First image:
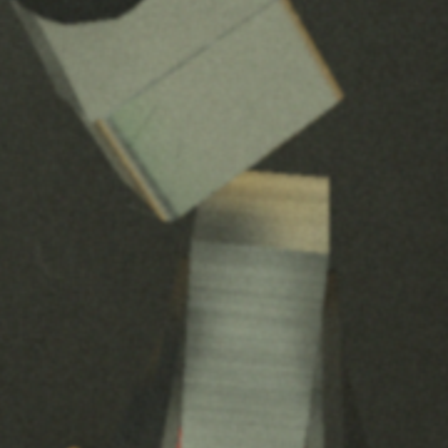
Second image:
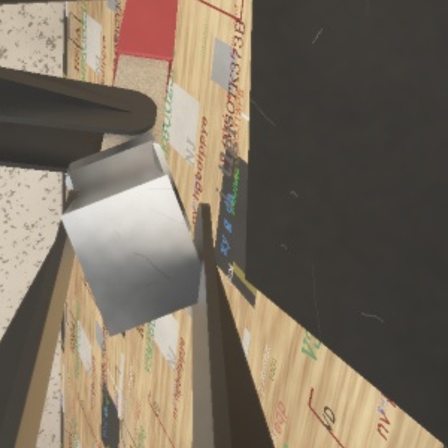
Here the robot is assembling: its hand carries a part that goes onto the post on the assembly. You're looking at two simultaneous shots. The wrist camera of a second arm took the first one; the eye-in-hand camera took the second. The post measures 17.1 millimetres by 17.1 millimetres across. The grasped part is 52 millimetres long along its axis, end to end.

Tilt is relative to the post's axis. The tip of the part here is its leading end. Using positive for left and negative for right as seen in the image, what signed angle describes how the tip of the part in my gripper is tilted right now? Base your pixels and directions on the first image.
-34°
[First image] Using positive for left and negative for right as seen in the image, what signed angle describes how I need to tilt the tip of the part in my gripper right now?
34°
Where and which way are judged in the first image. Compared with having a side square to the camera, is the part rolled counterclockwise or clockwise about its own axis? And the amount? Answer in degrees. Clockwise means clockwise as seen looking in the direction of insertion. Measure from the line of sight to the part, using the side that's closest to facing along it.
Counterclockwise, 9 deg
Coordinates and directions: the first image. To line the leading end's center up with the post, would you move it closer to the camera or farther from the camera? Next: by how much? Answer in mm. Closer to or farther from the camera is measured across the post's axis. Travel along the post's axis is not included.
Closer, 0.5 mm
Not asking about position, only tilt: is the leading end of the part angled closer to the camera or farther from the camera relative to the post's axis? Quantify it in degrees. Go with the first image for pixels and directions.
Closer, 6 deg
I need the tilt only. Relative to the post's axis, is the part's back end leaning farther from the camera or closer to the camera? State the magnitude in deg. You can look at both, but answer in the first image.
Farther, 6 deg
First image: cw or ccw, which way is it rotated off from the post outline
ccw
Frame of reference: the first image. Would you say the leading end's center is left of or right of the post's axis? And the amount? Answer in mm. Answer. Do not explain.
Left, 5.5 mm
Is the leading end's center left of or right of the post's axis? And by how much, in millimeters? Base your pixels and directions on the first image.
Left, 5.5 mm
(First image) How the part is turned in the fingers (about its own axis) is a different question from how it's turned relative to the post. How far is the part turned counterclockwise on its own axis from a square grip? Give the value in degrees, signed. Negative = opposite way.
26
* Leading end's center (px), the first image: (225, 138)
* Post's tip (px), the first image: (263, 207)
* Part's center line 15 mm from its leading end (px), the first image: (164, 41)
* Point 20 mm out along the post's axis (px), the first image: (275, 72)
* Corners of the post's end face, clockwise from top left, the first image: (204, 167), (328, 178), (329, 253), (191, 240)
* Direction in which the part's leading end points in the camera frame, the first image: [0.49, 0.81, 0.32]
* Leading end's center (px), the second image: (126, 190)
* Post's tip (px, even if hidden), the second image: (126, 177)
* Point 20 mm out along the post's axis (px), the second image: (119, 231)
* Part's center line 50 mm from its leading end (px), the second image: (137, 254)
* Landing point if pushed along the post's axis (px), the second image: (130, 165)
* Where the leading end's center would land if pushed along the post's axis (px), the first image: (221, 202)
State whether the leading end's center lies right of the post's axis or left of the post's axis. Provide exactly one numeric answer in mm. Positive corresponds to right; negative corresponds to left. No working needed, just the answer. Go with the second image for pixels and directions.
0.4
